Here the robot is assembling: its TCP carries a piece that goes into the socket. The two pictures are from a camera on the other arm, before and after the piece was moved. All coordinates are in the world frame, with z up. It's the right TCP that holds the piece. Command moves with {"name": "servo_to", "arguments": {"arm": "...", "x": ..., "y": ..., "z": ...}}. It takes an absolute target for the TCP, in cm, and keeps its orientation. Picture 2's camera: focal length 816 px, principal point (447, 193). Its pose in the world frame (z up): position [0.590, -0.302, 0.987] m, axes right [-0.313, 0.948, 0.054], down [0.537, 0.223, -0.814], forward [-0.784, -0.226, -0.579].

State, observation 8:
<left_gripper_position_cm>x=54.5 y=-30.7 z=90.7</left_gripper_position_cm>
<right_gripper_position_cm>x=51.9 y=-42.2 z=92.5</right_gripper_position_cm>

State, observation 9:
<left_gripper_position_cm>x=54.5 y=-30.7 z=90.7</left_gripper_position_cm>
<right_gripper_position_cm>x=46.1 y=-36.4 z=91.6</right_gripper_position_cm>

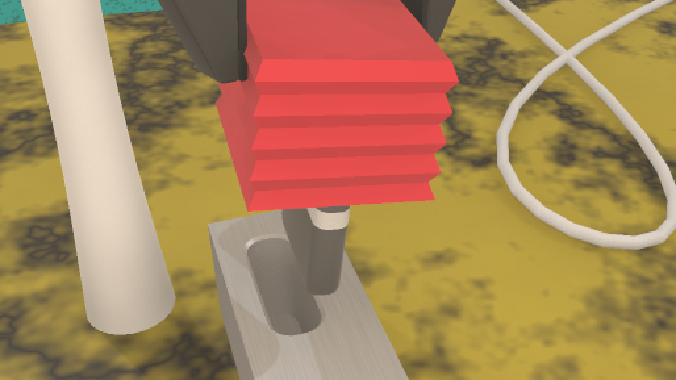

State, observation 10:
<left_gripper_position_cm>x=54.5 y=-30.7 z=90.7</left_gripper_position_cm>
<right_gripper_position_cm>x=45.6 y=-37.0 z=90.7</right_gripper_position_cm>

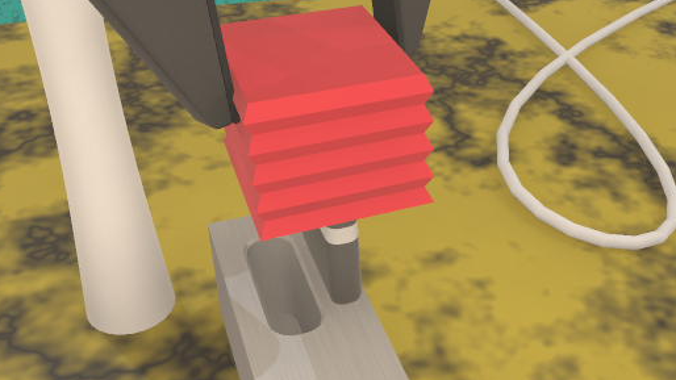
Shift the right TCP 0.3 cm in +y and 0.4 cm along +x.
{"name": "servo_to", "arguments": {"arm": "right", "x": 46.0, "y": -36.7, "z": 90.7}}

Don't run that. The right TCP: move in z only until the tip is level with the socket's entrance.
{"name": "servo_to", "arguments": {"arm": "right", "x": 45.6, "y": -37.0, "z": 90.6}}

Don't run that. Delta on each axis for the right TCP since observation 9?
x=-0.5 y=-0.6 z=-0.9

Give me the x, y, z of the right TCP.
x=45.6 y=-37.0 z=90.7
